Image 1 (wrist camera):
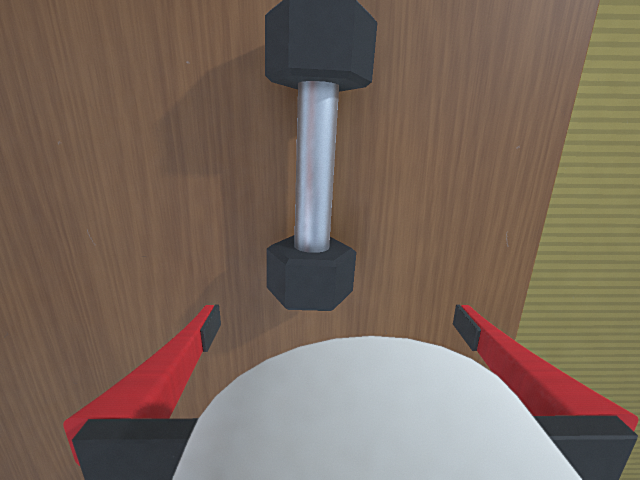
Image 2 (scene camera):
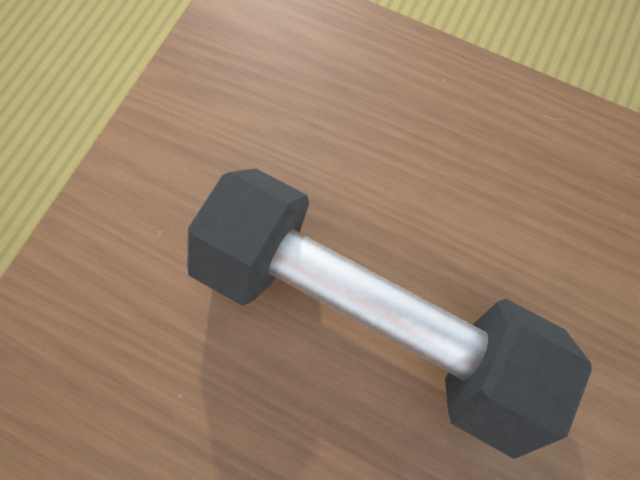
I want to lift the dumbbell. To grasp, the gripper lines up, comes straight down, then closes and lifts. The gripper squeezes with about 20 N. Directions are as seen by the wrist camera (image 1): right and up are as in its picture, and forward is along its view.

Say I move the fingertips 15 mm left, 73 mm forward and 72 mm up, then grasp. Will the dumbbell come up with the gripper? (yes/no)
yes

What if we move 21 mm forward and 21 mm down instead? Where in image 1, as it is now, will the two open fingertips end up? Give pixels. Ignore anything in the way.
(234, 348) and (435, 348)

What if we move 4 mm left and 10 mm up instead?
(209, 289) and (443, 290)

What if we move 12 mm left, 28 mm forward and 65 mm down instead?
(214, 430) and (405, 429)

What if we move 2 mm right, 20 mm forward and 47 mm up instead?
(237, 205) and (439, 206)
